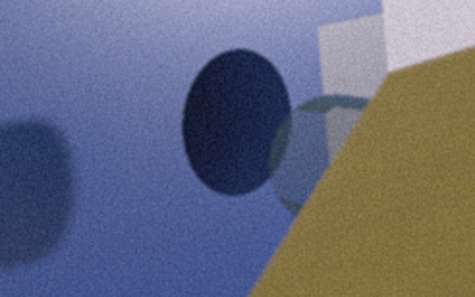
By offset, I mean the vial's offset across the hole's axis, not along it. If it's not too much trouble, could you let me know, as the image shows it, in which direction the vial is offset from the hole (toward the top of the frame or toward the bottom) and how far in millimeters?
Toward the bottom of the frame, 3.4 mm

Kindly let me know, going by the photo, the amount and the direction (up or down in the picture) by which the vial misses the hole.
Down, 3.4 mm

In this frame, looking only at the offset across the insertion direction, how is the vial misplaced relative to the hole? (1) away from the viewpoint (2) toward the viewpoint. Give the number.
2

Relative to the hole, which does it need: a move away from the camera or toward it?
away

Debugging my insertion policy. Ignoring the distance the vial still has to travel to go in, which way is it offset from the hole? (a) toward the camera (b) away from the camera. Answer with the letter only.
a

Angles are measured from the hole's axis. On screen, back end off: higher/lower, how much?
Lower, 2°

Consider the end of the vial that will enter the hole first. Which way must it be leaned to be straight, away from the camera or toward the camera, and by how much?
Toward the camera, 26°

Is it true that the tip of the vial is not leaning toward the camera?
Yes
